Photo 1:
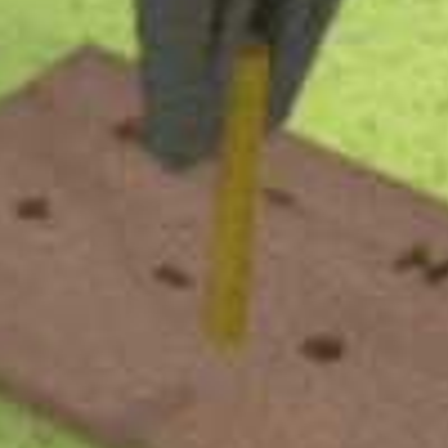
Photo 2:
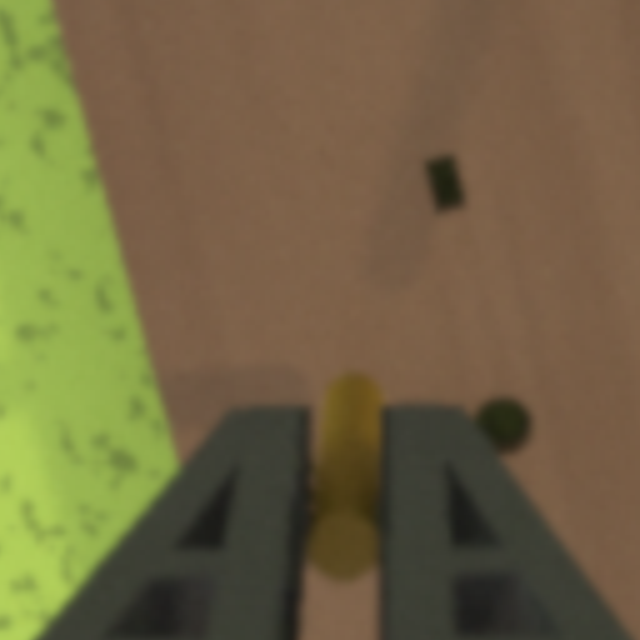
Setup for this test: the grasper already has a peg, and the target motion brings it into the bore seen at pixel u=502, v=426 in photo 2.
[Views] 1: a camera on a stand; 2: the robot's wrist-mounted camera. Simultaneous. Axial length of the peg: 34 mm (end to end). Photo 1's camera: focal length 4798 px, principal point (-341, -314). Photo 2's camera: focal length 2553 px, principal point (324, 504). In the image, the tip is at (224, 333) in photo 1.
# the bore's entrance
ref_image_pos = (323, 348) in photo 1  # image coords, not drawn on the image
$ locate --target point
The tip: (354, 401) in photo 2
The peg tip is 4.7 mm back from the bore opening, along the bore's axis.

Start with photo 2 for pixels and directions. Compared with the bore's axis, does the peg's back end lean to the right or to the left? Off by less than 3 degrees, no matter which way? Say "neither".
neither

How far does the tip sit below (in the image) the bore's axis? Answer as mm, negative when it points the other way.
-2.9

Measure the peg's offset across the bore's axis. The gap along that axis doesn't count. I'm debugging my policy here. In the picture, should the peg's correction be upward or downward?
Downward

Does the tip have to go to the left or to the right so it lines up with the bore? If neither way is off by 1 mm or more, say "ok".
Right

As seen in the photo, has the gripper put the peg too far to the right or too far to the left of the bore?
It has put it too far to the left.

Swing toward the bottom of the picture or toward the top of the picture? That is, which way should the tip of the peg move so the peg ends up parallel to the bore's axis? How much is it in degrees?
1 degree down

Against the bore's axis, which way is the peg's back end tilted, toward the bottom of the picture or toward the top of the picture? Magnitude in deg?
1 degree down

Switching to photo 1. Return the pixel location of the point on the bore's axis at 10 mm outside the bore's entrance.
(329, 266)

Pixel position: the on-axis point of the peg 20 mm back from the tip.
(237, 167)

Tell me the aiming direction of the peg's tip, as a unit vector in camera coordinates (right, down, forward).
[0.00, 0.87, 0.50]

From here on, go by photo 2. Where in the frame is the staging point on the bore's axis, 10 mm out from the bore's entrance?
(506, 462)

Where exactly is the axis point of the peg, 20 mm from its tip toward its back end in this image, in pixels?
(348, 480)

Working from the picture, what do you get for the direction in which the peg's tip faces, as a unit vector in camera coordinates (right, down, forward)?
[0.03, -0.29, 0.96]

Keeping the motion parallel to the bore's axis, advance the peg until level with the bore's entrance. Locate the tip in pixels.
(356, 385)

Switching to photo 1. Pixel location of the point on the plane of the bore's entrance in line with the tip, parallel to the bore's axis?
(222, 371)

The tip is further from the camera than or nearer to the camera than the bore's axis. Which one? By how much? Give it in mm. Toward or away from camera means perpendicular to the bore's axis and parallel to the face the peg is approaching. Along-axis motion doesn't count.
5.2 mm nearer
